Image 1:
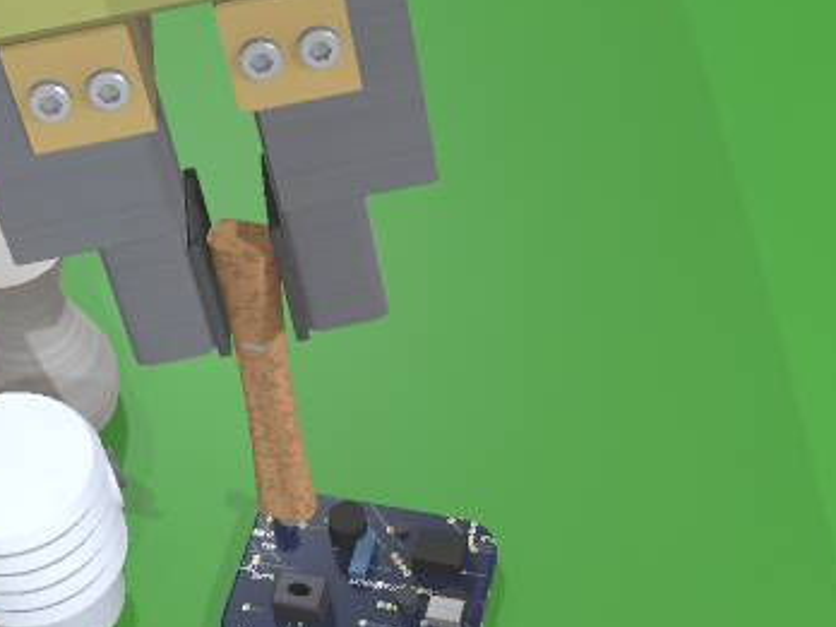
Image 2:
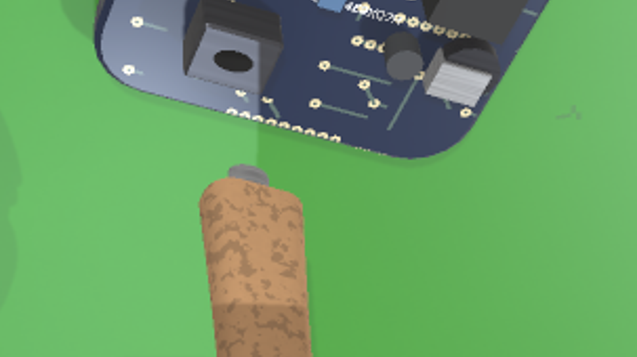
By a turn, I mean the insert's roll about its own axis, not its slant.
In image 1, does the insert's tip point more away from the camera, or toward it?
away
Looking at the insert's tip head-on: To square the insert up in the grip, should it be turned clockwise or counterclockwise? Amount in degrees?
24 degrees clockwise
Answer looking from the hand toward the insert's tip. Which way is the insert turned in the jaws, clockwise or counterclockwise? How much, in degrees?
24 degrees clockwise
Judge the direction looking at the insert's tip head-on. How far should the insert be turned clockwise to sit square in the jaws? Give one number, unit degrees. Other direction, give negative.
24
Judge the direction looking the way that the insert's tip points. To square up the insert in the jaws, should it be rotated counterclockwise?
yes
